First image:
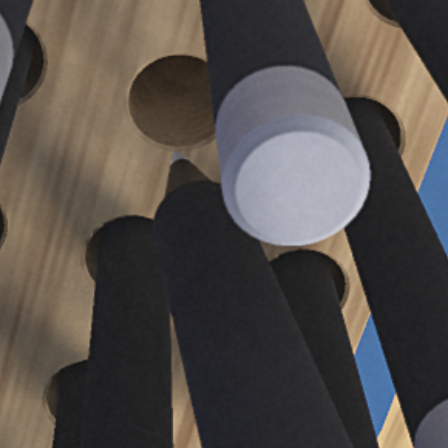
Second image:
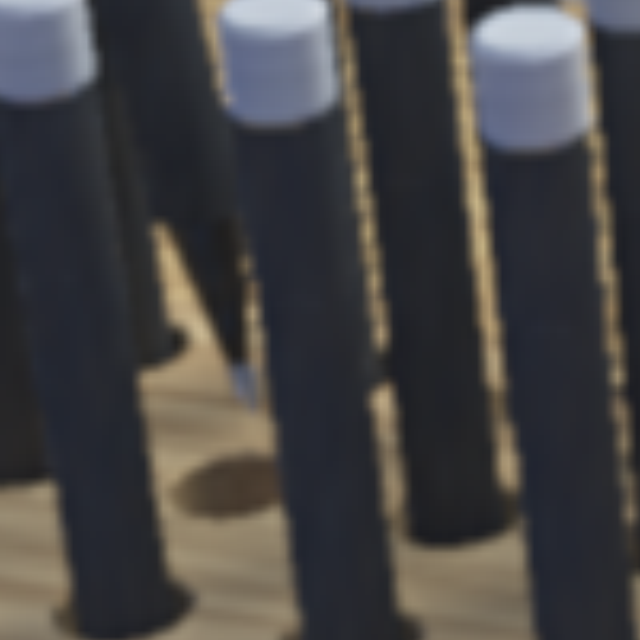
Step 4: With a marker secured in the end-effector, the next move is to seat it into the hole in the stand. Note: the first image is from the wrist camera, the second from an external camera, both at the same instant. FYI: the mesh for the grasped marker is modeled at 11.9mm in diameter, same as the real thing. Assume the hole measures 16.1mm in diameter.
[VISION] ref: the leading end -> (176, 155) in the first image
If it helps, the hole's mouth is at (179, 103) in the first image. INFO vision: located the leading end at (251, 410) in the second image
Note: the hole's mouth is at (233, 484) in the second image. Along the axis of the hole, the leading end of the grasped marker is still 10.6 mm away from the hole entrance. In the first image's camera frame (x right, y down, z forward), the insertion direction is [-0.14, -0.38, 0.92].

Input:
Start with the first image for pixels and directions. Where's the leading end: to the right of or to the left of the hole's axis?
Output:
Left
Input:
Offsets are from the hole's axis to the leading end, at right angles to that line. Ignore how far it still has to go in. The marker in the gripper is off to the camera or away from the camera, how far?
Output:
Away from the camera, 3.7 mm.
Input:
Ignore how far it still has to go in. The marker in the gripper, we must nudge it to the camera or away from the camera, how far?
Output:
To the camera, 3.7 mm.
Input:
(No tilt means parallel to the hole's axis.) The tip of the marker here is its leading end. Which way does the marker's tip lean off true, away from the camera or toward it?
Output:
Away
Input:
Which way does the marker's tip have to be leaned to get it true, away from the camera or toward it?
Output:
Toward
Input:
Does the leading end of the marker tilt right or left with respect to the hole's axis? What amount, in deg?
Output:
Left, 5.7 degrees
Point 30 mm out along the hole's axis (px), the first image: (184, 197)
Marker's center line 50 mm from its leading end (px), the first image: (230, 314)
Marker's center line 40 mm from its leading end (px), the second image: (173, 101)
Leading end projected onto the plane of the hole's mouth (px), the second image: (262, 486)
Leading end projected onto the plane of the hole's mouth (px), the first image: (175, 124)
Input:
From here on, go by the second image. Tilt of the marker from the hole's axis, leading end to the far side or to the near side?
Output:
Near side
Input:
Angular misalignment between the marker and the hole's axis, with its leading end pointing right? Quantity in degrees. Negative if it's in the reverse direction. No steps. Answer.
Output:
+5.9
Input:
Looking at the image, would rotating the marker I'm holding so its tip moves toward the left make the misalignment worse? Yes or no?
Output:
No
